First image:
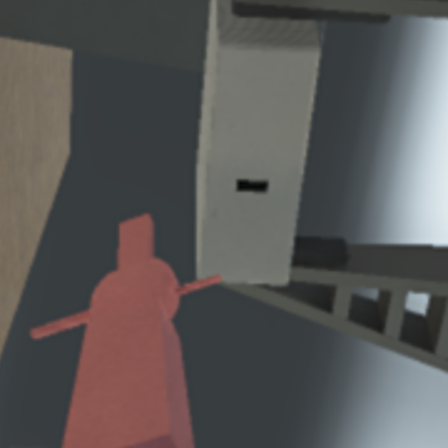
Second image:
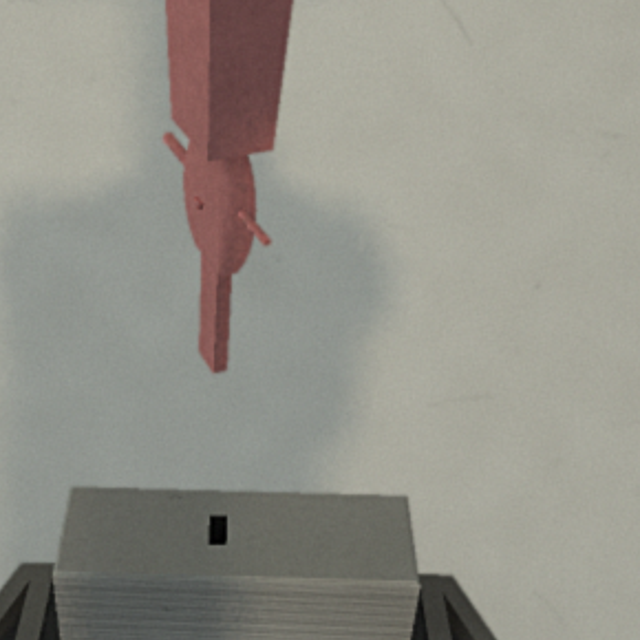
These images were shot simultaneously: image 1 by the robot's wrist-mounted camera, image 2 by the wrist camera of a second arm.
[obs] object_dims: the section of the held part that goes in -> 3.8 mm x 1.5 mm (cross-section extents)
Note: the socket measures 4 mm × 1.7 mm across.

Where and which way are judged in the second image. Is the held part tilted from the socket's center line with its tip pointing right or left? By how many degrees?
Left, 1°
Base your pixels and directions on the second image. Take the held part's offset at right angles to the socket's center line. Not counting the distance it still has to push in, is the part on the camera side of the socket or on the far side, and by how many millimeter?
On the far side, 14.2 mm.
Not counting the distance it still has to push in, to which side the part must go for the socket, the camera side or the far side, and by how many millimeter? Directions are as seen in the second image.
To the camera side, 14.2 mm.
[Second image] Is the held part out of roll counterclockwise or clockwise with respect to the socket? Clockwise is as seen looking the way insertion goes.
Counterclockwise
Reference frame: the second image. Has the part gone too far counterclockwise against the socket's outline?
Yes
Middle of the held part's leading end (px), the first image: (136, 223)
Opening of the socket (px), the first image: (252, 186)
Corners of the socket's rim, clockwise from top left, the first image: (236, 179), (269, 180), (267, 192), (235, 191)
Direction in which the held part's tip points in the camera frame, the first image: [0.05, -0.57, 0.82]
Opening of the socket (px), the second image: (218, 530)
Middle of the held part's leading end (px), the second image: (212, 361)
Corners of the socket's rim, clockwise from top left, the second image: (209, 515), (227, 515), (226, 545), (208, 545)
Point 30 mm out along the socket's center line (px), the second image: (221, 245)
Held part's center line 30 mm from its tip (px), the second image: (224, 58)
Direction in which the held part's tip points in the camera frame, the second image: [-0.04, 0.73, 0.68]
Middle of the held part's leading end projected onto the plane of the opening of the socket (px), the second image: (212, 433)
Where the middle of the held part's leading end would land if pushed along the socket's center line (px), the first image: (139, 187)
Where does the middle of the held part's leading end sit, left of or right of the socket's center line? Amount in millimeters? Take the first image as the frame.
Left, 14.2 mm
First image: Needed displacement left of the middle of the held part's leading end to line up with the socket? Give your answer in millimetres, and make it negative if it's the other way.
-14.2
